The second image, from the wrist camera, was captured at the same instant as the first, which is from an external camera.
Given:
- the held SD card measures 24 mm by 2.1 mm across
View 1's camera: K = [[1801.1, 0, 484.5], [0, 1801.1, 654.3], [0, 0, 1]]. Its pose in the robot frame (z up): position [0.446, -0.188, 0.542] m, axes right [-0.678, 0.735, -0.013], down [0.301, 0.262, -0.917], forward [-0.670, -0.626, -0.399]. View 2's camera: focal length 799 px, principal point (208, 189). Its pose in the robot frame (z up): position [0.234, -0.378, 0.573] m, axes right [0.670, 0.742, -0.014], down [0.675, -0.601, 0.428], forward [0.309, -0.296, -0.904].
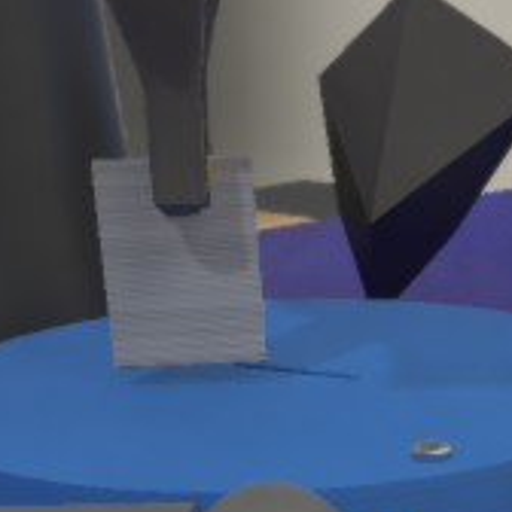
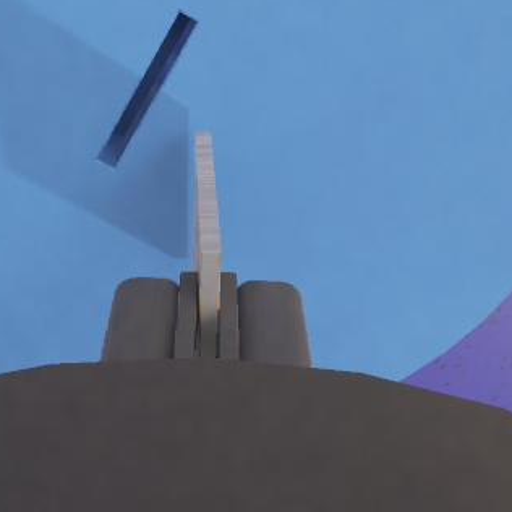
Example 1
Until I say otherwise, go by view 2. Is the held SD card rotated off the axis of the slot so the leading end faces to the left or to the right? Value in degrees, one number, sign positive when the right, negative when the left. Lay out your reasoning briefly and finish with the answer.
Leading end at (201, 209)
30 mm back along its center line: (207, 337)
If it were straight, that would be at (195, 334)
The difference has a component of 13.0 px to the right
At about 9.16 px/mm, that's 13.0 / 9.16 = 1.4 mm
Its back end leans asin(1.4 / 30) = 3° that way, so its leading end points to the left
Answer: -3
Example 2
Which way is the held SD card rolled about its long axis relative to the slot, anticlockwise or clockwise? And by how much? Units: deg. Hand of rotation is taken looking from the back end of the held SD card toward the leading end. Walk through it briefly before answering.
Across its leading end, its midline runs from (193, 209) to (208, 209)
Matched to the slot, that would run from (194, 206) to (207, 213)
So it's rolled about 28° anticlockwise
Answer: 28° anticlockwise
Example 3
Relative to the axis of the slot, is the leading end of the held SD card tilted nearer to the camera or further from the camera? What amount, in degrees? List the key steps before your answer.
Leading end at (201, 209)
30 mm back along its center line: (207, 337)
If it were straight, that would be at (195, 334)
The difference has a component of 1.7 px further from the camera
At about 7.59 px/mm, that's 1.7 / 7.59 = 0.2 mm
Its back end leans asin(0.2 / 30) = 0° that way
Answer: 0°
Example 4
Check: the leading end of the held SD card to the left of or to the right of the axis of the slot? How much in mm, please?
10.0 mm right
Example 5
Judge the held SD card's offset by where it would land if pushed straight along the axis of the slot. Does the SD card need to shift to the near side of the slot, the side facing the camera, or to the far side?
near
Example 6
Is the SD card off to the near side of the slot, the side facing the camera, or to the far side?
far
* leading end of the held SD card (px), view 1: (191, 362)
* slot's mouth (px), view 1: (294, 370)
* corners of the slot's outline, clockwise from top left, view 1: (225, 365), (234, 361), (364, 375), (356, 379)
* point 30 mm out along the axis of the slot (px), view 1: (283, 184)
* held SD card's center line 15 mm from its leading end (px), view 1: (182, 269)
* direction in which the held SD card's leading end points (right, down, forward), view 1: [0.02, 0.90, 0.44]
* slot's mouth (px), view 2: (145, 94)
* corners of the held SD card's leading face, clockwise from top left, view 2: (195, 131), (210, 131), (206, 281), (192, 281)
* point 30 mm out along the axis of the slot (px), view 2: (120, 185)
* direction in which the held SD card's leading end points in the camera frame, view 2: [-0.03, -0.44, 0.90]
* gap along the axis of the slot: 3.8 mm
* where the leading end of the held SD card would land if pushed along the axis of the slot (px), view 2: (201, 198)
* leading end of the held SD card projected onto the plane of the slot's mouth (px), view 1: (193, 385)
